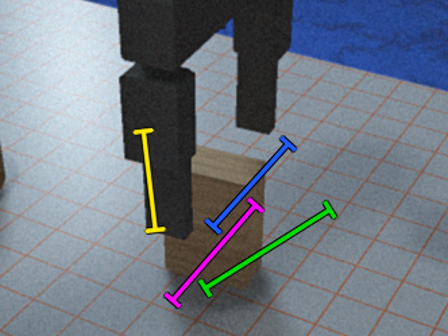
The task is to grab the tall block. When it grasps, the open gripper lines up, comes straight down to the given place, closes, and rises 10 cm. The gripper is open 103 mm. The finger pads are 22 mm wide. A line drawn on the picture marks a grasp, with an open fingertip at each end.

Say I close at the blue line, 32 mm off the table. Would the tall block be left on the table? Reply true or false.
true
